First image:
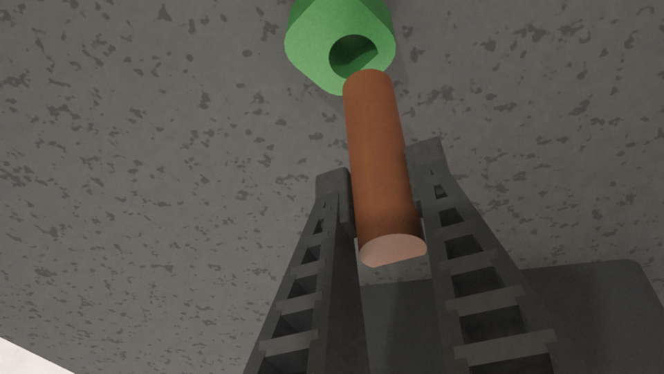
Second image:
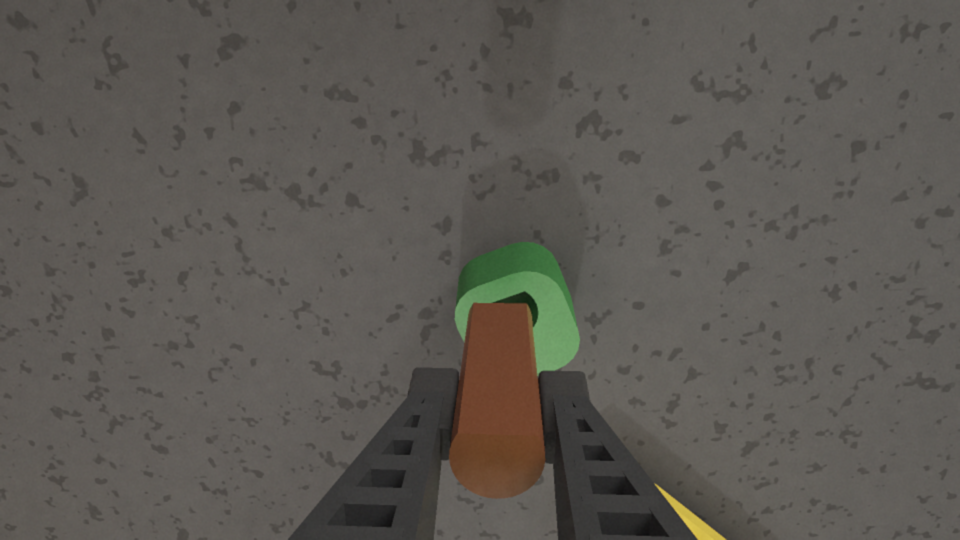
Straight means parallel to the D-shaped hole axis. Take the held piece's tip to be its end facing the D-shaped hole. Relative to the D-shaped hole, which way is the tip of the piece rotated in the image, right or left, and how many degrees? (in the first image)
Left, 3 degrees
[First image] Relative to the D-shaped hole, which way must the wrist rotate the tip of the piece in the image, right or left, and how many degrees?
Right, 3 degrees
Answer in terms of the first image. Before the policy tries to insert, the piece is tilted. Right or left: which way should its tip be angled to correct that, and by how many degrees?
Right, 3 degrees
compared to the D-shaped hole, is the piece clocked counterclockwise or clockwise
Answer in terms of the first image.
clockwise
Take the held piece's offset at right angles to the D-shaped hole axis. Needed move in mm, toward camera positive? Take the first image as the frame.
4 mm
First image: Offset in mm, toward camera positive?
-4 mm
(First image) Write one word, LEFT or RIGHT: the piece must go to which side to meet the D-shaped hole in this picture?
LEFT
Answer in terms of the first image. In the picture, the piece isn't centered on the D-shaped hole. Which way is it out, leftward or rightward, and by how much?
Rightward, 4 mm
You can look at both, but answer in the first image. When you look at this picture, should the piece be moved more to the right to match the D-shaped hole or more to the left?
left
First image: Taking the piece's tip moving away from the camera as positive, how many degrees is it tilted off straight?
-7°
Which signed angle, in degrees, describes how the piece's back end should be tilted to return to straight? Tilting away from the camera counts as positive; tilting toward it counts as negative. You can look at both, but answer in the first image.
-7°
